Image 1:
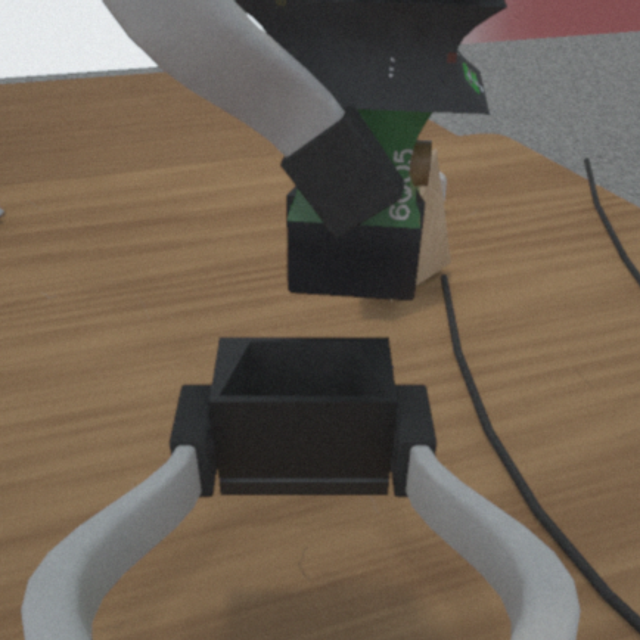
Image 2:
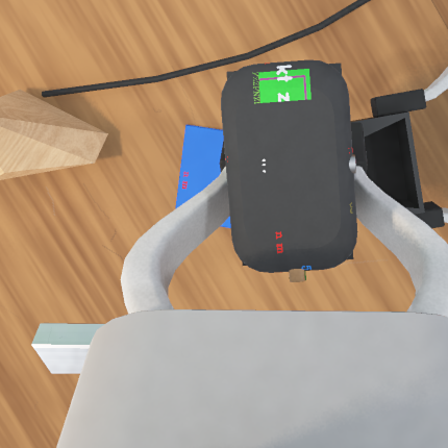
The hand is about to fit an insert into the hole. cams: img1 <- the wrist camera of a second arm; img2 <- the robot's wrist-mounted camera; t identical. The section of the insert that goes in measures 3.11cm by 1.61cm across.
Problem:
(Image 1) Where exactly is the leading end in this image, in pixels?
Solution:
[352, 281]

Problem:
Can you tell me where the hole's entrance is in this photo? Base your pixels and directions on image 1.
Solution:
[303, 367]

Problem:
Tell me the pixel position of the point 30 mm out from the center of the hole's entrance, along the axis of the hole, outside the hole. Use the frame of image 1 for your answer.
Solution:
[302, 245]

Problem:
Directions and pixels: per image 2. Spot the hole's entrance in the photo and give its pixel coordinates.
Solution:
[386, 167]

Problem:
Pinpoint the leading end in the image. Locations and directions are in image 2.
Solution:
[299, 152]

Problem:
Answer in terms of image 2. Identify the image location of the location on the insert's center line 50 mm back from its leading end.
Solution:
[293, 162]

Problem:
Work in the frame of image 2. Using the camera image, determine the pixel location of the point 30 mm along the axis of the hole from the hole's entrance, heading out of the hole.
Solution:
[401, 176]

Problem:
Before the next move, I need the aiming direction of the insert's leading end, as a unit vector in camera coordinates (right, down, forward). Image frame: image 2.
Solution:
[0.04, -0.09, 1.00]

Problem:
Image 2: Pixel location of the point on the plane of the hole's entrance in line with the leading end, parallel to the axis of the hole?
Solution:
[299, 151]

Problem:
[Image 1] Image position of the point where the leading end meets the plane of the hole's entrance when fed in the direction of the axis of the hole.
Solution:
[352, 289]

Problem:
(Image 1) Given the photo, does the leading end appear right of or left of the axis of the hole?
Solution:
right

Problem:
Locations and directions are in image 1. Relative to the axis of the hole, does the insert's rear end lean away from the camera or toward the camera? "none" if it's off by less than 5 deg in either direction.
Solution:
none

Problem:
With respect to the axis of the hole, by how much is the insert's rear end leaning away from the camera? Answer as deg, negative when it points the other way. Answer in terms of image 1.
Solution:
1

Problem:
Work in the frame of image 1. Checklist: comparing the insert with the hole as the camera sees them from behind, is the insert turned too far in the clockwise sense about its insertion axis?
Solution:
Yes

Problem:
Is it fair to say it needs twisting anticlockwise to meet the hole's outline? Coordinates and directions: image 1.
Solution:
Yes

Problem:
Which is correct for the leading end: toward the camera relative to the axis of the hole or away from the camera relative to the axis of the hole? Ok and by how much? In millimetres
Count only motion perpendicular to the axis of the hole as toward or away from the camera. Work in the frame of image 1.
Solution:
away, 32.7 mm

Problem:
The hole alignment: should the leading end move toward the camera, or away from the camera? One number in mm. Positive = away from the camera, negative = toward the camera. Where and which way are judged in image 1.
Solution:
-32.7

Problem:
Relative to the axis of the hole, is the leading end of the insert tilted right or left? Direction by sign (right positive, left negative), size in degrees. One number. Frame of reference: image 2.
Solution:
1
